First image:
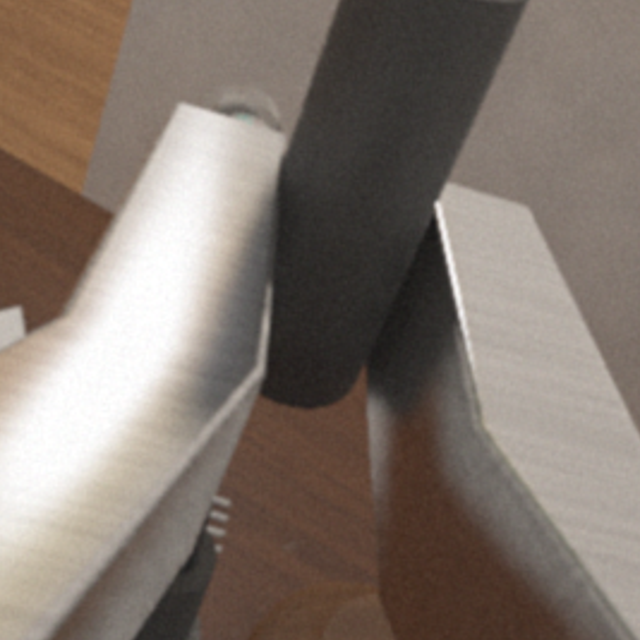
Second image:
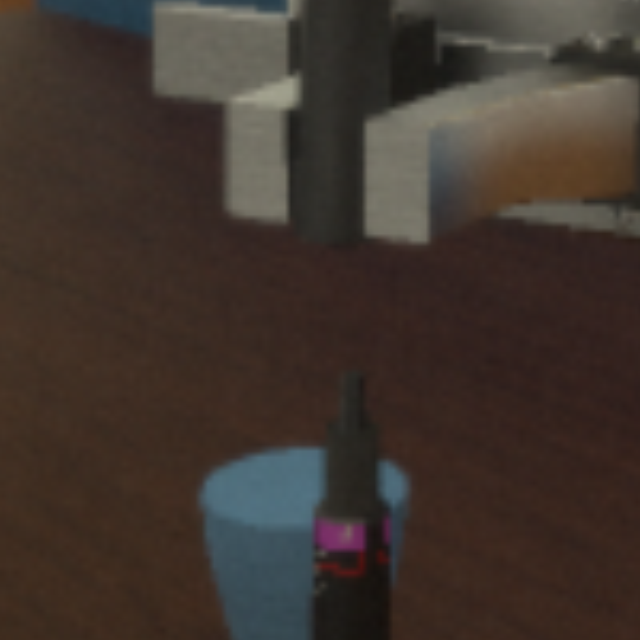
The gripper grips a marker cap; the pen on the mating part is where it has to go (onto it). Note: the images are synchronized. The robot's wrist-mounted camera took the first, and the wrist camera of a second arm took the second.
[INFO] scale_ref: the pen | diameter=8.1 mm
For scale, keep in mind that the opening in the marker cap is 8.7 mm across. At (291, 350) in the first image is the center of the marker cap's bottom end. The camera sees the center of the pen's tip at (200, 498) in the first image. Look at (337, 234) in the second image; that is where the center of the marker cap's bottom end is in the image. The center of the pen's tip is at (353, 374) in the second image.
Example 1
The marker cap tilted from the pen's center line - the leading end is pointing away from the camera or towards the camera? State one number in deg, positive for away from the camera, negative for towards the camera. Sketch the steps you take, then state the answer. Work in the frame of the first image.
Leading end at (291, 350)
30 mm back along its center line: (417, 33)
If it were straight, that would be at (426, 30)
The difference has a component of 5.2 px towards the camera
At about 5.15 px/mm, that's 5.2 / 5.15 = 1.0 mm
Its tail end leans asin(1.0 / 30) = 2° that way, so its leading end points away from the camera
=> 2

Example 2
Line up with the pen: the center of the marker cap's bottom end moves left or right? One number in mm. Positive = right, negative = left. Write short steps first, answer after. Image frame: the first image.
Leading end at (291, 350), pen at (200, 498)
Gap along the axis ≈ 19.1 mm
Pushed straight on, it lands at (227, 503)
Its miss has a component of 26.7 px right
Scale that way ≈ 11.22 px/mm
Offset = 26.7 / 11.22 = 2.4 mm
=> -2.4

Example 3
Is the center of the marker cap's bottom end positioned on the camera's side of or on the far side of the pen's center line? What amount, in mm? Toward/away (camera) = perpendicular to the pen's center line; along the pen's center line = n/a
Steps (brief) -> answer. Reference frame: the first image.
The first image: leading end at (291, 350), pen at (200, 498)
The second image: leading end at (337, 234), pen at (353, 374)
Let g be the gap along the axis, d the offset away from the first image's camera, and s the offset to the right in the first image
s ≈ 2.4 mm
In the first image it looks 12.1 mm out along the axis: 0.61 g + 0.79 d - 0.02 s = 12.1
In the second image it looks 18.3 mm out along the axis: 0.94 g - 0.25 d + 0.24 s = 18.3
Solving: g = 19.0 mm, d = 0.7 mm
=> far side, 0.7 mm
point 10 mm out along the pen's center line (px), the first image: (231, 421)
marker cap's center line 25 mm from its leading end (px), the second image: (346, 46)
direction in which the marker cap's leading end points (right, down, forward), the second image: [-0.09, 0.97, 0.23]
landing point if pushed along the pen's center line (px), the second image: (336, 371)

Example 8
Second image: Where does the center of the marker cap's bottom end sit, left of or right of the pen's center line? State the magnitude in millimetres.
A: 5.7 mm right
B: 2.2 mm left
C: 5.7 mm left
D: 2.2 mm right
B

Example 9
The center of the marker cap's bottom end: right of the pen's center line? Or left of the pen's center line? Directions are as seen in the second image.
left

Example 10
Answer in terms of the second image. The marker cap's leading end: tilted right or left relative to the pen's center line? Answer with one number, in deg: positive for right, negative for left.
-2

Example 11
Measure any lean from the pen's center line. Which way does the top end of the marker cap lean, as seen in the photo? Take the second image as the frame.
Right
